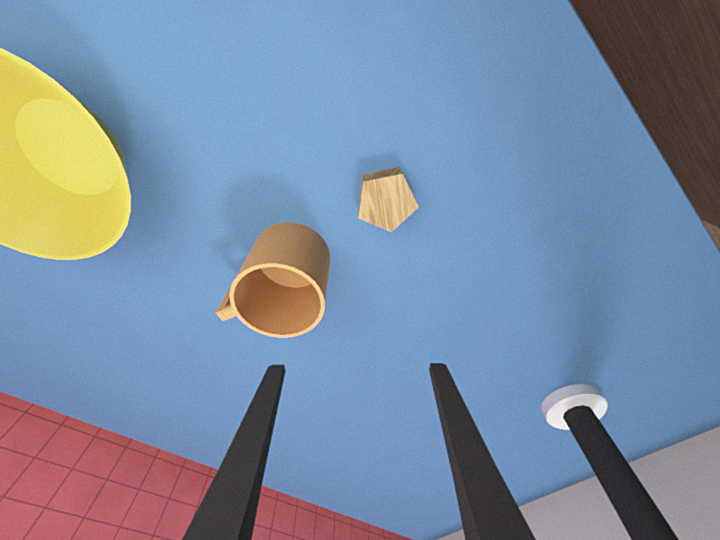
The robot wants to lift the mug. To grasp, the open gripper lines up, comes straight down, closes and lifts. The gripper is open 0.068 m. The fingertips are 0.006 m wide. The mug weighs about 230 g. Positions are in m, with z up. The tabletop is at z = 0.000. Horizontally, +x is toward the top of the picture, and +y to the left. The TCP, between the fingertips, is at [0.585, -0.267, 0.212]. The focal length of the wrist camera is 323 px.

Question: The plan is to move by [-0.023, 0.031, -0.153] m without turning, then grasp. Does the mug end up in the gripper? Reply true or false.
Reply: false

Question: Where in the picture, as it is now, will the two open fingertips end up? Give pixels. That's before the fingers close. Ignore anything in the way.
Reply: [285, 251] and [360, 250]

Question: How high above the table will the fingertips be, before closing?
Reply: 0.060 m

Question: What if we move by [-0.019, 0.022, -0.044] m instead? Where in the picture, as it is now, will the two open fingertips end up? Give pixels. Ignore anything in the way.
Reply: [266, 331] and [377, 330]

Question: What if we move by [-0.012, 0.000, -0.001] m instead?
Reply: [288, 383] and [426, 381]
